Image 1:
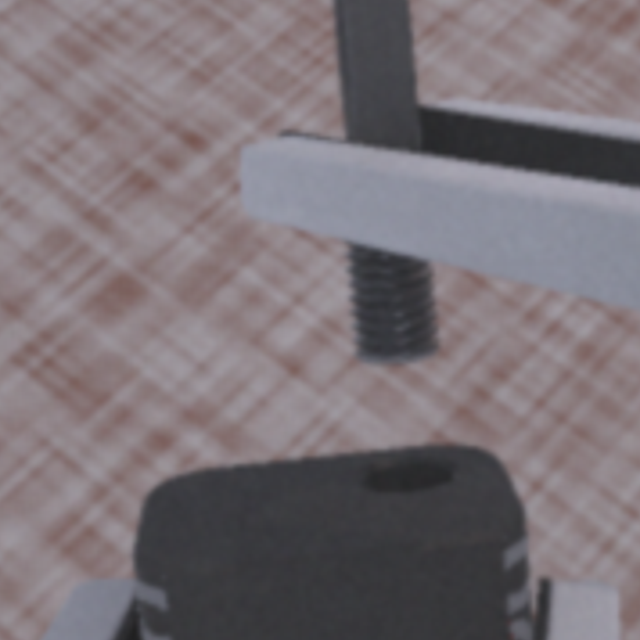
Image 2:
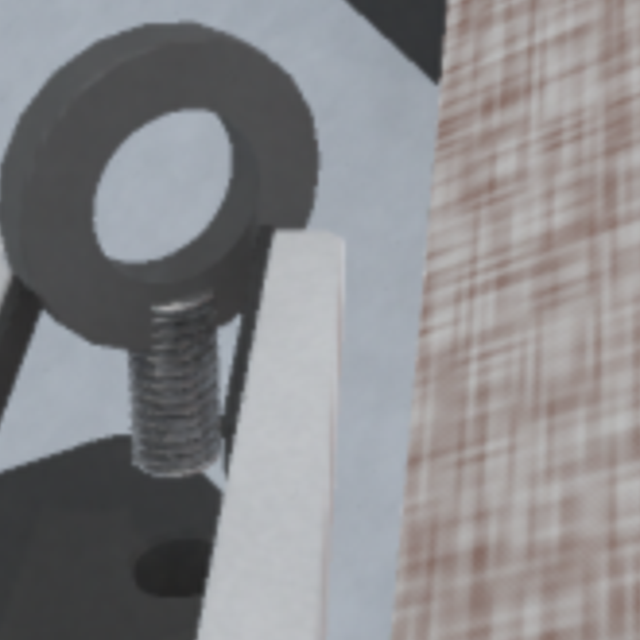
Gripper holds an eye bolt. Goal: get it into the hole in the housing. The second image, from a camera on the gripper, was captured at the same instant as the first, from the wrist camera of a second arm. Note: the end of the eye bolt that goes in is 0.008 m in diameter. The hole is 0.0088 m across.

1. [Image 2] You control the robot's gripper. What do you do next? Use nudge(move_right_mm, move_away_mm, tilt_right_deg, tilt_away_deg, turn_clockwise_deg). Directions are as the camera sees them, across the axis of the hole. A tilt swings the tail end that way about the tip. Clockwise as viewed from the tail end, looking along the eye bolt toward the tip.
nudge(0.0, 0.0, 0, 0, 0)
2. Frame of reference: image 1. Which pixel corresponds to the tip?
(397, 354)
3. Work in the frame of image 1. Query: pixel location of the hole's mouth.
(406, 474)
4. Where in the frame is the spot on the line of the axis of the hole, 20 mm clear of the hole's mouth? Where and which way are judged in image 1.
(389, 258)
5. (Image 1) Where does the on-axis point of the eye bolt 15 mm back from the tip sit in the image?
(383, 187)
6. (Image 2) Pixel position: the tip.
(177, 454)
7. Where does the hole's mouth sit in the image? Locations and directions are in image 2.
(181, 562)
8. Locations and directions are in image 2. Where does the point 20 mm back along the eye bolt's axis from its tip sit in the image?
(168, 247)
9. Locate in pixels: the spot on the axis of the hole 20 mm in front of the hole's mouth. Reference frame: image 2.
(173, 366)
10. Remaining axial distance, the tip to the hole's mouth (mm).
11.3 mm
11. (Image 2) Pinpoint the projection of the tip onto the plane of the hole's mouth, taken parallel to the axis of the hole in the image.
(182, 562)
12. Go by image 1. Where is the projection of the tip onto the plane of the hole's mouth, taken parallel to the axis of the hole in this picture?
(407, 474)
